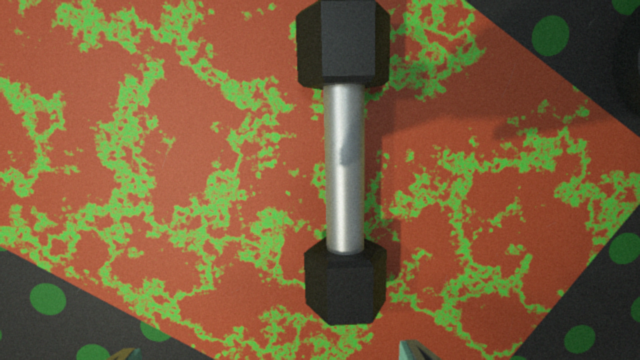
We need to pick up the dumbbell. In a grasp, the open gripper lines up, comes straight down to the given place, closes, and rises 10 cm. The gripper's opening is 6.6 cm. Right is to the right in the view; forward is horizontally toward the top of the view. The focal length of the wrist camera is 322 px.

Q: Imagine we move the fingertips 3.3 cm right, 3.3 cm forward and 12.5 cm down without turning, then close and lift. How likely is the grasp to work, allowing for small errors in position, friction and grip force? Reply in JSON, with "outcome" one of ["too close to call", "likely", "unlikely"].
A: {"outcome": "likely"}

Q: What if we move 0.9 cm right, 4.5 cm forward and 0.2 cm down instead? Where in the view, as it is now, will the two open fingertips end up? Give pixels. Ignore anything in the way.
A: (166, 185) and (443, 181)
